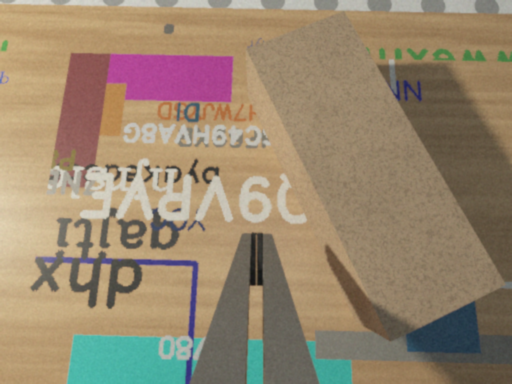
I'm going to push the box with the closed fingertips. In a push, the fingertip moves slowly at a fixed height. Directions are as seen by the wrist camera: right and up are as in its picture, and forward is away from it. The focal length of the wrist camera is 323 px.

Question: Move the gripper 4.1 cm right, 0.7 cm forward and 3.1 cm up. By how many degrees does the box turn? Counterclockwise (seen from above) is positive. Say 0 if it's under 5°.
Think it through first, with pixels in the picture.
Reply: The push goes from (256, 240) to (350, 167).
In the picture, it goes mostly right.
The center of mass is at (350, 171). Projected to the push's height, it's at (356, 165).
The push's line passes through the center of mass.
Pushing right, through the center of mass, slides it with almost no turn.
Answer: 0
